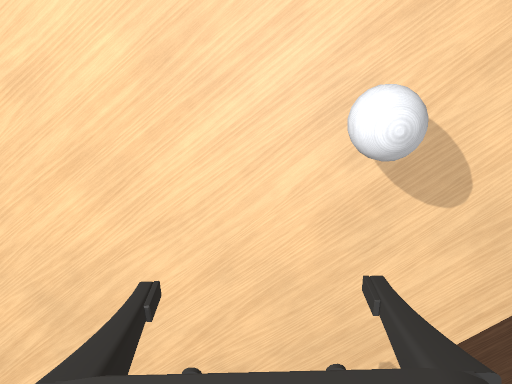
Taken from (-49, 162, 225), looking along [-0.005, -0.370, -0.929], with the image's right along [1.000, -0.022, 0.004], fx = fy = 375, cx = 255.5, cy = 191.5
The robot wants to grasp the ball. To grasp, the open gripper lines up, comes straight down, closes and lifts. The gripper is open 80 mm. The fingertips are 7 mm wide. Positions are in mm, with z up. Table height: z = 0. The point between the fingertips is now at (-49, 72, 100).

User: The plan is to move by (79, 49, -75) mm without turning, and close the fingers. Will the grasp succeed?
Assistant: Yes.

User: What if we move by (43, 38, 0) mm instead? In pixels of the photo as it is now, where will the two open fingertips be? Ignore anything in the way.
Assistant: (267, 196) and (490, 190)

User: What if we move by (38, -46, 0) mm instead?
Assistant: (259, 372) and (440, 367)

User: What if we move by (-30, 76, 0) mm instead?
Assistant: (42, 94) and (288, 87)
